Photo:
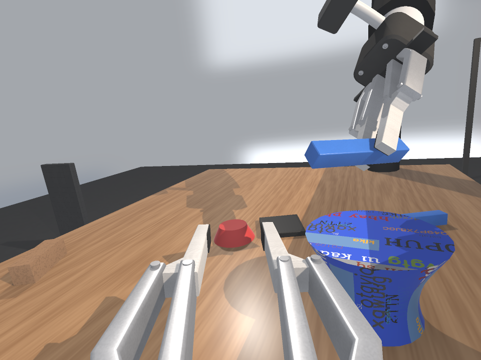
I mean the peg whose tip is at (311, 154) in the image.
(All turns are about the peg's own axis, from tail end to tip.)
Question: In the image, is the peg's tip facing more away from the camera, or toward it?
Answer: toward
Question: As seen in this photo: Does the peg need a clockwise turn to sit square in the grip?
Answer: yes
